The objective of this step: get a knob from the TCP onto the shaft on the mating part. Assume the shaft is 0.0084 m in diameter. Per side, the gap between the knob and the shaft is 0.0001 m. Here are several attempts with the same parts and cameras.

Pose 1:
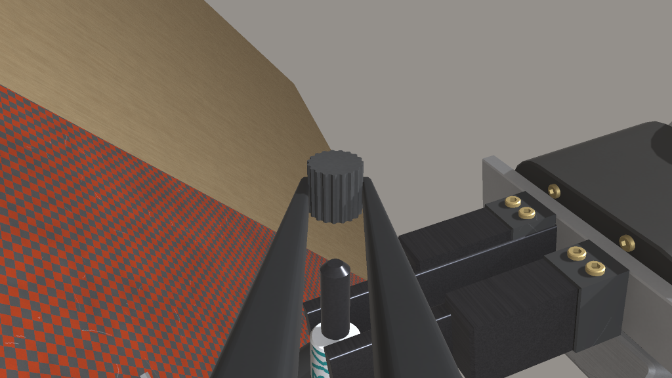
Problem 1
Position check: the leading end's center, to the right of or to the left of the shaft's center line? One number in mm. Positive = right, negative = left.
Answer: 0.0

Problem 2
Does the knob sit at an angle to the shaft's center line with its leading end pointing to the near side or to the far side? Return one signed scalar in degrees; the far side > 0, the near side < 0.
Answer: 0.0

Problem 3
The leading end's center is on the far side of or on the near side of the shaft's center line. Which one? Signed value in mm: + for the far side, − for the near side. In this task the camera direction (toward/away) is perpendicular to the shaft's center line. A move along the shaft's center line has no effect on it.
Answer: 0.0

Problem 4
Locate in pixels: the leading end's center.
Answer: (335, 209)

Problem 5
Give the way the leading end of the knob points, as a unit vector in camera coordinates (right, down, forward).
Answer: [0.00, 0.87, 0.49]

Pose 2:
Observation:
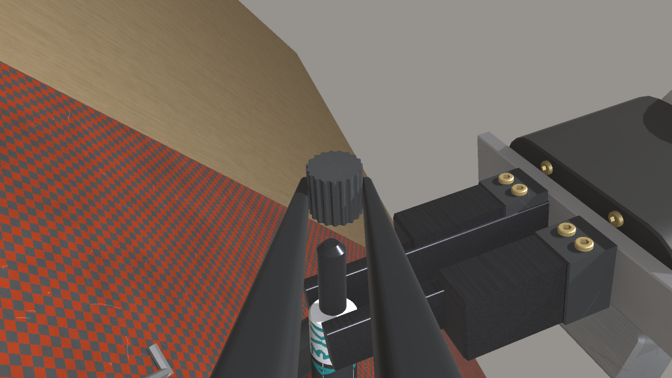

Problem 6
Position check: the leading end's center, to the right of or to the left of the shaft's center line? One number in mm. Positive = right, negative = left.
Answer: 1.6

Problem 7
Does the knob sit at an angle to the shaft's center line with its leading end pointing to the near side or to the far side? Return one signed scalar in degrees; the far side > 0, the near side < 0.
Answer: 4.4

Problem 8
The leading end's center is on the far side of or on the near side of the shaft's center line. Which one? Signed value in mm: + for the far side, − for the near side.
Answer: -5.9

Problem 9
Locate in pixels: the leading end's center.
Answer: (336, 209)

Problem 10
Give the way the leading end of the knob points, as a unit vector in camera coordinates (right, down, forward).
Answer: [0.04, 0.80, 0.59]

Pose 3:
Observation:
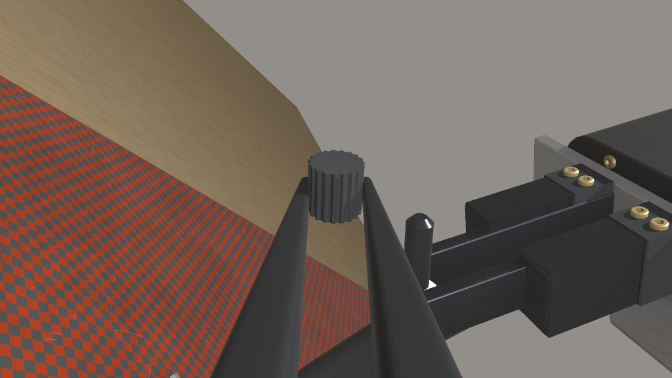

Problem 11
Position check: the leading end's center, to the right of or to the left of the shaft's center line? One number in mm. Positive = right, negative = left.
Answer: -23.7

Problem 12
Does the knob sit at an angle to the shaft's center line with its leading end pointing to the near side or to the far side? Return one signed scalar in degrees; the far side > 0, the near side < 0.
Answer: 1.7

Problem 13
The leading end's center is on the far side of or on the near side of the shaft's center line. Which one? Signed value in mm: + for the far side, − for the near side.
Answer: -19.8

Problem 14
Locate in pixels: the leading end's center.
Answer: (334, 209)

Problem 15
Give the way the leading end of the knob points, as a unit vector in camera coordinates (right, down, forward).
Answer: [-0.04, 0.88, 0.48]

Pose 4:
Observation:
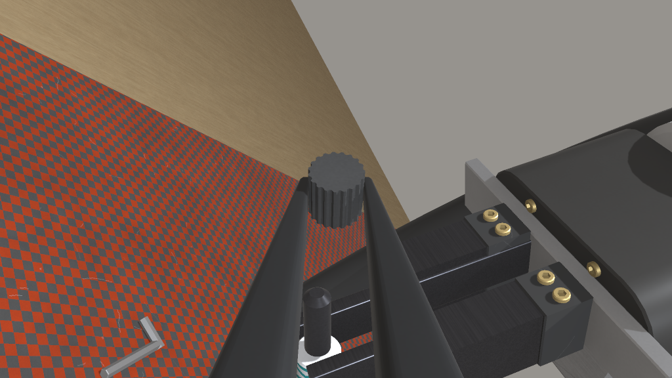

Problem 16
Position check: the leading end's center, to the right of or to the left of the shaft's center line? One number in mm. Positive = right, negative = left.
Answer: 5.1

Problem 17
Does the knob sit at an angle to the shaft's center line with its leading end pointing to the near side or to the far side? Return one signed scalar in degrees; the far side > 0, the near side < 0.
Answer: 9.6

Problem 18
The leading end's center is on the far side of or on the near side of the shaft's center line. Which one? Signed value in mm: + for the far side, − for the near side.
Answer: 1.3

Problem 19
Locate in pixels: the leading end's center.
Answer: (335, 208)

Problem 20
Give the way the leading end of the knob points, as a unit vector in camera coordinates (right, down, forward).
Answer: [-0.02, 0.69, 0.72]

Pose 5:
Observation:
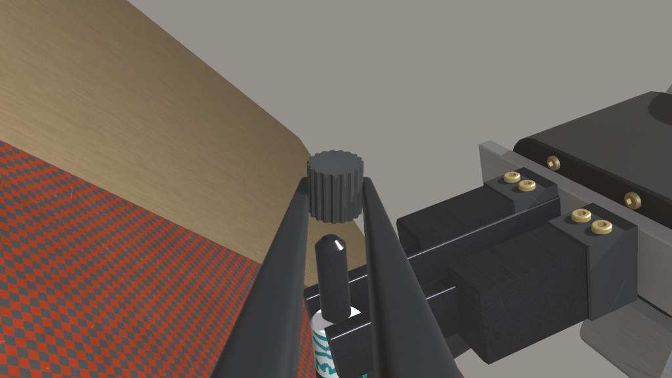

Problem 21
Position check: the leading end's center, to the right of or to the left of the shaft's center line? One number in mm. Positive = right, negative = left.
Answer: 2.1

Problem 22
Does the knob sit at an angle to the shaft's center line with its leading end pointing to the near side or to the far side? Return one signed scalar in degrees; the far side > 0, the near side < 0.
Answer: 5.0

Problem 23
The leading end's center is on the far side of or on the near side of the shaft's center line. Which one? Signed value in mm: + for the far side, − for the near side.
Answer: 1.0

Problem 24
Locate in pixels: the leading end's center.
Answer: (335, 209)

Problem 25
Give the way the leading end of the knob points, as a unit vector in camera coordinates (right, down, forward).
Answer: [0.00, 0.87, 0.49]

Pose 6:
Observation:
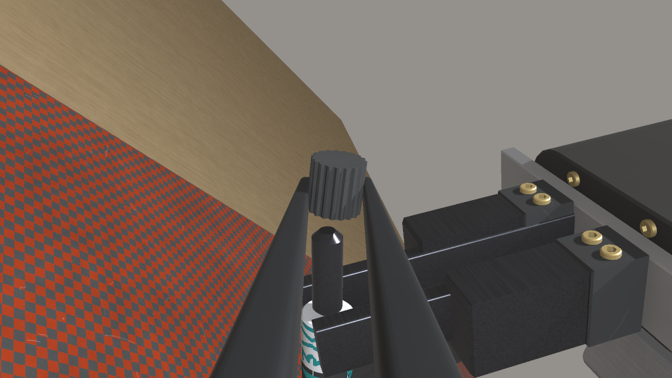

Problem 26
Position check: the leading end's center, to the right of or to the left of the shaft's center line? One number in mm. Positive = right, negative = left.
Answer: 1.6

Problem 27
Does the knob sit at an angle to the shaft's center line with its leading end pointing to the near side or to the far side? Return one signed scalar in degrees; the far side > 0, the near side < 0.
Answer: -3.9

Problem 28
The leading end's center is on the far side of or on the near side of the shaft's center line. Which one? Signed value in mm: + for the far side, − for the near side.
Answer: 1.8

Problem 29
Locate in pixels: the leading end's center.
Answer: (333, 209)

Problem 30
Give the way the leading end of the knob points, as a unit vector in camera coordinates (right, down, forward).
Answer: [-0.11, 0.92, 0.37]

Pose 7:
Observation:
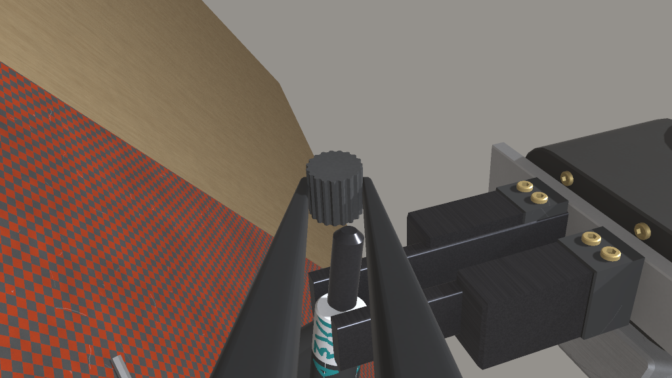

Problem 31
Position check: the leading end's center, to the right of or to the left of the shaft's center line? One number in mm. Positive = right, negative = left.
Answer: -3.9

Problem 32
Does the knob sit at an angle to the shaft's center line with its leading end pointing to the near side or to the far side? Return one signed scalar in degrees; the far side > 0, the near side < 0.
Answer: 7.6

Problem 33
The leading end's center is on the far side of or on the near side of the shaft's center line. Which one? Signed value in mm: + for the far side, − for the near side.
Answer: 0.7

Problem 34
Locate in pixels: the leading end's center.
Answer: (336, 209)

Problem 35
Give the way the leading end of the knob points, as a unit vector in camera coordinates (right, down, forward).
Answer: [0.04, 0.81, 0.59]
